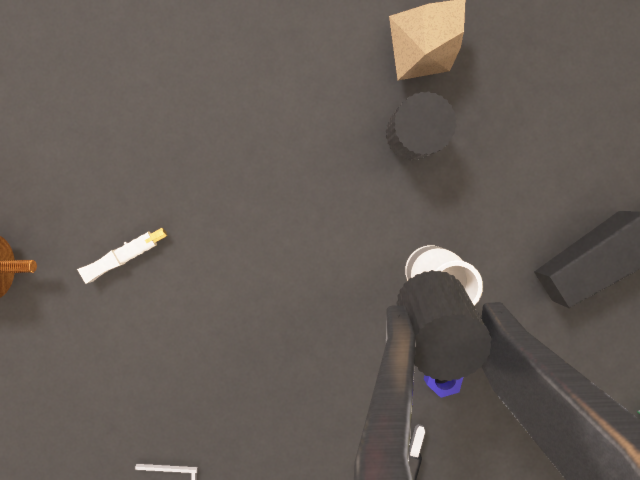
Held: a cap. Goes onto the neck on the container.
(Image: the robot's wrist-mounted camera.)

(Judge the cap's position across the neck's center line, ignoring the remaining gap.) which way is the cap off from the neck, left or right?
left

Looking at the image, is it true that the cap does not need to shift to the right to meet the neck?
No

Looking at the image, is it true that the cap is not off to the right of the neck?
Yes

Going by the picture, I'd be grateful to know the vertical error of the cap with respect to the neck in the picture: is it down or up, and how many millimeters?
Down, 4 mm

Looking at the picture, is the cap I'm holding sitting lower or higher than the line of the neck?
lower

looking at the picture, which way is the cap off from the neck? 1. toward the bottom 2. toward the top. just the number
1

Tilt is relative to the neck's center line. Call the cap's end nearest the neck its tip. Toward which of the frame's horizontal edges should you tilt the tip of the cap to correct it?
Toward the bottom edge

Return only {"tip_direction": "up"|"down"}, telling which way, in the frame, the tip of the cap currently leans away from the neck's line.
{"tip_direction": "up"}

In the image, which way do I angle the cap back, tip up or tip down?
Tip down
